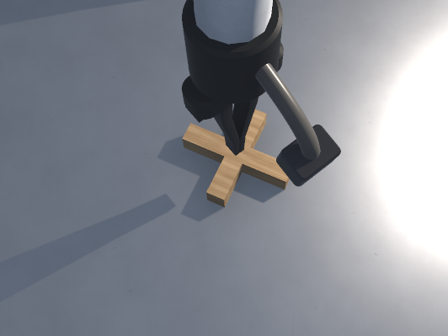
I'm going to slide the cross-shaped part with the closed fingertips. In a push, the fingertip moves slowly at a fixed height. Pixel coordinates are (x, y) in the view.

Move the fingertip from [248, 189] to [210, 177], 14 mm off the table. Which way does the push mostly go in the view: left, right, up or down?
left

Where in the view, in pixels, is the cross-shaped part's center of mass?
[237, 156]

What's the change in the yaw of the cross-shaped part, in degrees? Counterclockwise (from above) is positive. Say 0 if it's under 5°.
-30
